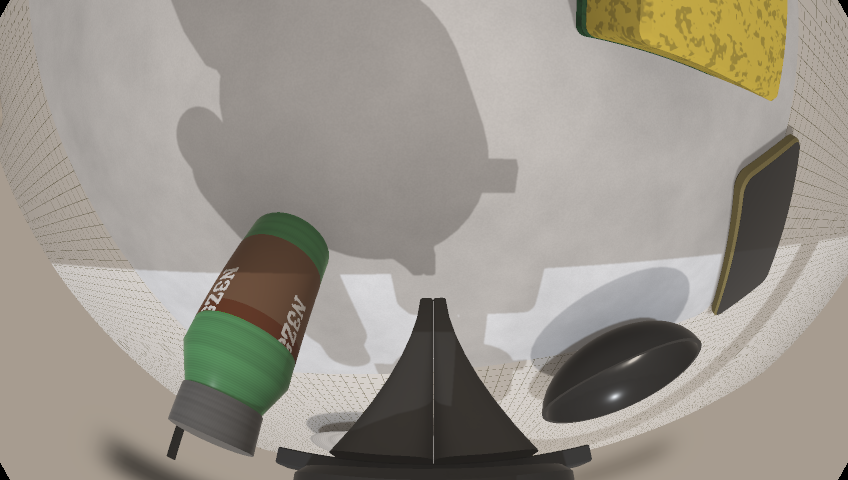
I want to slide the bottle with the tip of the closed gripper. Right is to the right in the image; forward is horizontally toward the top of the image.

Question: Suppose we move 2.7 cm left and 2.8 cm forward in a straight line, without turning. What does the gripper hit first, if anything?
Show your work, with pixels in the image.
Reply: Path of the gripper's tip: (433, 306) to (359, 256)
Height above the table: 1.6 cm to 1.6 cm
After 0.9 cm, the body of the gripper hits the bottle at (255, 438).
Answer: The bottle
